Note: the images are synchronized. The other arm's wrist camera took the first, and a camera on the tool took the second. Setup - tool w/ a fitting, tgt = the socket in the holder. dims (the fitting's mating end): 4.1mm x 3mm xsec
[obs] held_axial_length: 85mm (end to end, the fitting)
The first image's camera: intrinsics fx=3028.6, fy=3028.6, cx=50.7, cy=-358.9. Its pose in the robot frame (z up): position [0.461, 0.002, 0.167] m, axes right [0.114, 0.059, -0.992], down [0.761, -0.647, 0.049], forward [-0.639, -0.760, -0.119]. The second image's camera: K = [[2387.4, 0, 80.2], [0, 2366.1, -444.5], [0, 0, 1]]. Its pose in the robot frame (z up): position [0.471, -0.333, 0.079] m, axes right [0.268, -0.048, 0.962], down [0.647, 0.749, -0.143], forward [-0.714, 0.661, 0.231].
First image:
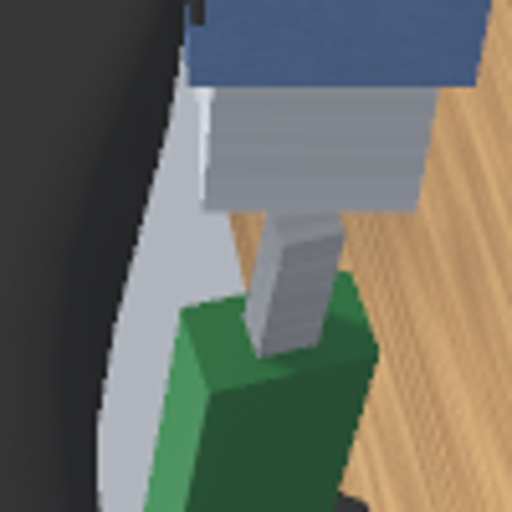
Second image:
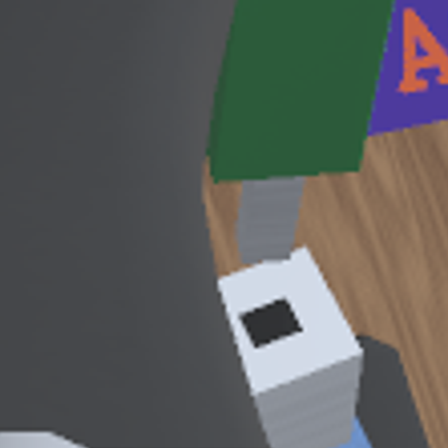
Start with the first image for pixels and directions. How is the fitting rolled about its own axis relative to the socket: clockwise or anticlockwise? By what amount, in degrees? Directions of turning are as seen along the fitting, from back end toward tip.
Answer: 15.3° clockwise
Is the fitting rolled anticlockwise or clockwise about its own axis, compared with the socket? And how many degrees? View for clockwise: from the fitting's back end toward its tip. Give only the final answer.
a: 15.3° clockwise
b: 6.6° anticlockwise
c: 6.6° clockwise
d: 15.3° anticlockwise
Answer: a
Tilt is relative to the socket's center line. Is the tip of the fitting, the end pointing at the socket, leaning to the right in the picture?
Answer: Yes
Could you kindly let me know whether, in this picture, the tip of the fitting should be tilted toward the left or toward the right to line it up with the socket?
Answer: The tip should be tilted toward the left.
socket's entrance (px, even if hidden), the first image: (304, 128)
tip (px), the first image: (307, 218)
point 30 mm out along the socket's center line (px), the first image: (274, 367)
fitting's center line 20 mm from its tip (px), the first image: (271, 368)
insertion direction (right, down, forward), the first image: [0.00, -0.64, -0.77]
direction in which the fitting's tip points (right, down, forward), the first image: [0.05, -0.64, -0.76]
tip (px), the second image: (262, 247)
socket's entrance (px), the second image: (270, 322)
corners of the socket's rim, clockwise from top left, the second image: (238, 315), (285, 296), (303, 330), (255, 348)
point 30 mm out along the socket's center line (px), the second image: (287, 122)
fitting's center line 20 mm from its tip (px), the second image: (286, 103)
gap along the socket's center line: 11.6 mm
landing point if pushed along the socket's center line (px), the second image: (256, 320)
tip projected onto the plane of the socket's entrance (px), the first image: (320, 118)
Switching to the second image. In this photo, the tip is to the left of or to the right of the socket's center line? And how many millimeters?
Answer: 1.2 mm left
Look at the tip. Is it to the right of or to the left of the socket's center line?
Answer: left
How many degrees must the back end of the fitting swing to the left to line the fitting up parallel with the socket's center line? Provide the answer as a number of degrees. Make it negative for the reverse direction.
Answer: +2.7
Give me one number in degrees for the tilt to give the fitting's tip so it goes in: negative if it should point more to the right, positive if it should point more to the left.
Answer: -2.7°
